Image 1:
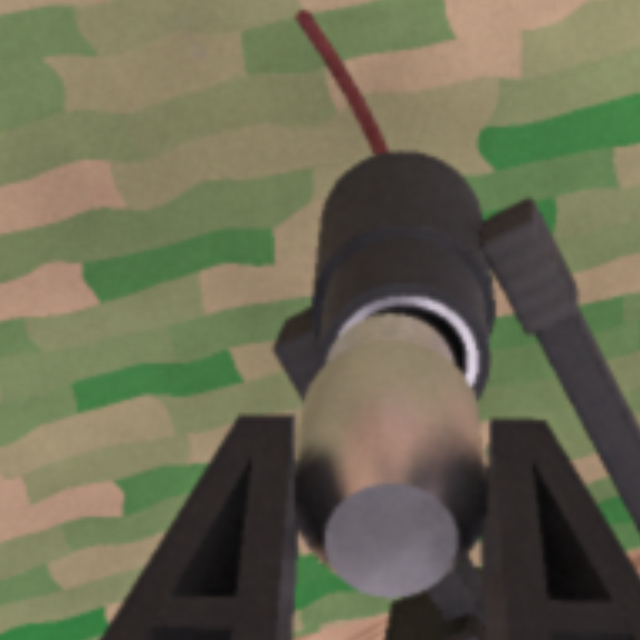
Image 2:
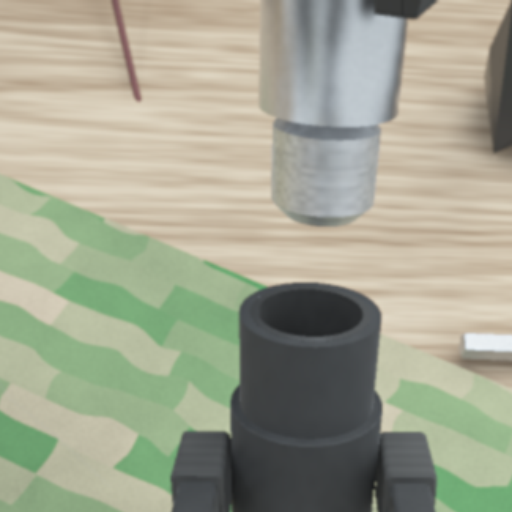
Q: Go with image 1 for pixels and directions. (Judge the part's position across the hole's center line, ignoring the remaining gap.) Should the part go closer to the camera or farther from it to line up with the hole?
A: Farther
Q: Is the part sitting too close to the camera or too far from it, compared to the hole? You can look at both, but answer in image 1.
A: Too close
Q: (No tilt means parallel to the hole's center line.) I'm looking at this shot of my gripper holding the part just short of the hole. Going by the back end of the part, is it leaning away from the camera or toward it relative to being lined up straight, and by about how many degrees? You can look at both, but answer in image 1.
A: Toward the camera, 1.7°
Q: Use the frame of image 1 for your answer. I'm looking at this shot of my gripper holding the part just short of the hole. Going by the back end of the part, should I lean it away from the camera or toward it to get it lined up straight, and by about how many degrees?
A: Away from the camera, 1.7°
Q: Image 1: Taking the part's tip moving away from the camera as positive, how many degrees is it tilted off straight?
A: 1.7°
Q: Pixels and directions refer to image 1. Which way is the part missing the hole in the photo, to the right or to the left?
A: It's missing it to the left.
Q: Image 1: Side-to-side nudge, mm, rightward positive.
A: 2 mm
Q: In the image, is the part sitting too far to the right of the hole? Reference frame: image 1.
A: No
